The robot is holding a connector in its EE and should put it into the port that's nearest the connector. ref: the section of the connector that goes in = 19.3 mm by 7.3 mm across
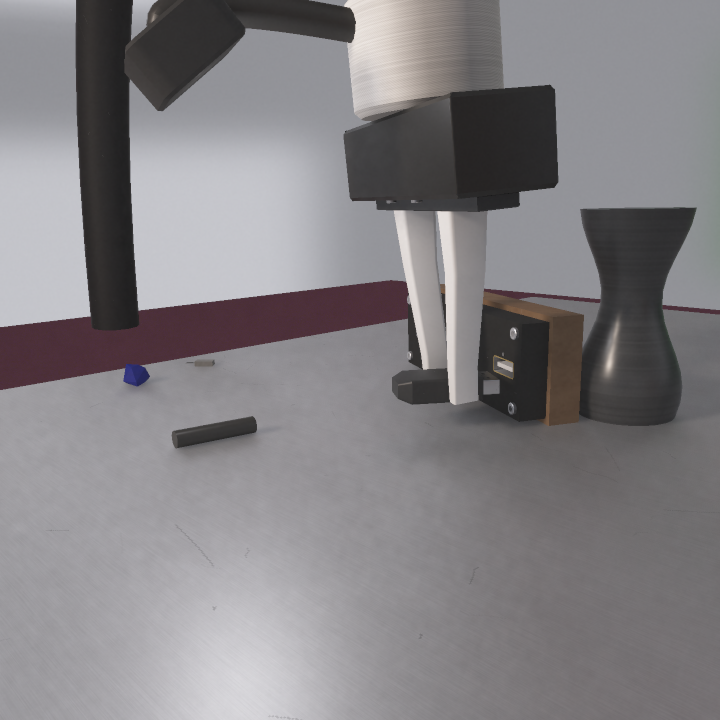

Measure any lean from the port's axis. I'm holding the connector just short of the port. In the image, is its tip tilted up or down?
Down
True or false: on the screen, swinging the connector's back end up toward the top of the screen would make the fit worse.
True
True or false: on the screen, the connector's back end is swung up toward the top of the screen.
True
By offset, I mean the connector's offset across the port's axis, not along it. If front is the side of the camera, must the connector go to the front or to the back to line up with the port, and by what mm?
To the back, 4.3 mm.
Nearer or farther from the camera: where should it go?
farther
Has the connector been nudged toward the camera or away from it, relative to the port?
Toward it
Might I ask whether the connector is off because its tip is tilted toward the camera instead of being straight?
Yes
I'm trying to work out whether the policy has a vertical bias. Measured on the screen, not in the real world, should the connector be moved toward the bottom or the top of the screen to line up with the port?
Top
